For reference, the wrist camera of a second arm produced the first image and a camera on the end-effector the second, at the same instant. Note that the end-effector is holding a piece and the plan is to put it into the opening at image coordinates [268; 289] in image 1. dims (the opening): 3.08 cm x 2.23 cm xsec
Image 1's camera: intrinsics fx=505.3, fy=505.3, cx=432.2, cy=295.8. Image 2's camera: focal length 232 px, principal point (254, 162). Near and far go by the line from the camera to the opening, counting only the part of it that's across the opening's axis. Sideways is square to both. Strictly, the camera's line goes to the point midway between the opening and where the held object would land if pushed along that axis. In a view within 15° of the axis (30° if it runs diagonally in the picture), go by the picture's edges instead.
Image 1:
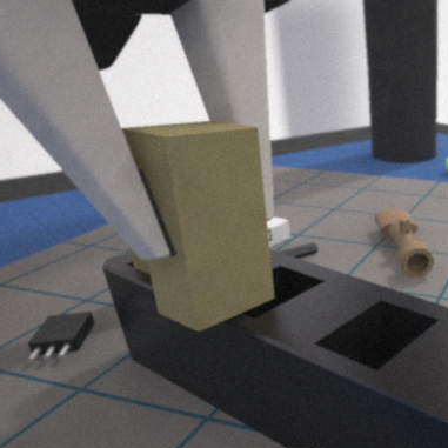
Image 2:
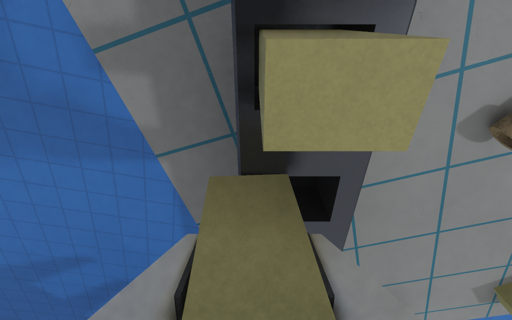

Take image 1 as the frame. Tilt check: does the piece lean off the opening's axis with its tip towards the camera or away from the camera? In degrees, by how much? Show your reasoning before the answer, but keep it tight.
If it were straight, the piece would be seen about 63° from end-on
It's seen about 65° from end-on
Its back end leans 65 - 63 = 2° away from the camera, so its tip points towards the camera
=> Towards, 2°
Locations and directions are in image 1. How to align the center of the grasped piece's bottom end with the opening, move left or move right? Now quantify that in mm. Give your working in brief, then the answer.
Tip at (218, 305), opening at (268, 289)
Gap along the axis ≈ 1.0 mm
Pushed straight in, it lands at (219, 308)
Its miss has a component of 51.9 px left
Scale that way ≈ 3.3 px/mm
Offset = 51.9 / 3.3 = 15.7 mm
=> Right, 15.7 mm
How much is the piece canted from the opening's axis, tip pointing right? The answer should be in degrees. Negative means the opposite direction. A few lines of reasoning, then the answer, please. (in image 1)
Tip at (218, 305)
50 mm back along its center line: (193, 138)
If it were straight, that would be at (184, 140)
The difference has a component of 8.9 px right
At about 4.11 px/mm, that's 8.9 / 4.11 = 2.2 mm
Its back end leans asin(2.2 / 50) = 3° that way, so its tip points left
=> -3
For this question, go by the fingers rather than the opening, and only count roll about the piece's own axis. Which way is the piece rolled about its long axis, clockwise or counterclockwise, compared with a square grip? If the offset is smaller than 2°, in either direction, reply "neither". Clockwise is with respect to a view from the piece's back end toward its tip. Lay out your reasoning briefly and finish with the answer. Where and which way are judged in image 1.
Across its tip, its midline runs from (177, 322) to (254, 290)
Square in the fingers, that would run from (177, 322) to (254, 290)
So it's rolled about 0°
=> neither
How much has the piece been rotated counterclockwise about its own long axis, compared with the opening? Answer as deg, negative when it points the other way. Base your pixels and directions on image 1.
0
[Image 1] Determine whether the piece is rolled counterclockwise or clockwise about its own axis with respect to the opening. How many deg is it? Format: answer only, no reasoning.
0°
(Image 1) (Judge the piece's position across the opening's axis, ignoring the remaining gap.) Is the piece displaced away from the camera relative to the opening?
No
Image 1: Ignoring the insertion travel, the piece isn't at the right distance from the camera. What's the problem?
It's too close to the camera.
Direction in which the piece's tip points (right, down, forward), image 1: [-0.04, 0.90, 0.43]
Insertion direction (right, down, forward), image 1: [-0.02, 0.88, 0.47]
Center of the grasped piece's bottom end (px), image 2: (249, 196)
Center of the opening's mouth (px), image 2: (294, 200)
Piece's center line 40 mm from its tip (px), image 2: (256, 309)
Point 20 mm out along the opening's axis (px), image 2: (304, 242)
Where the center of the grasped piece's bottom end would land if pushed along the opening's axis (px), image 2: (249, 194)
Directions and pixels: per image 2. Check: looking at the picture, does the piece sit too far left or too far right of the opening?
Too far left
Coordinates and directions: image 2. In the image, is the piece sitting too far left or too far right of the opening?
Left
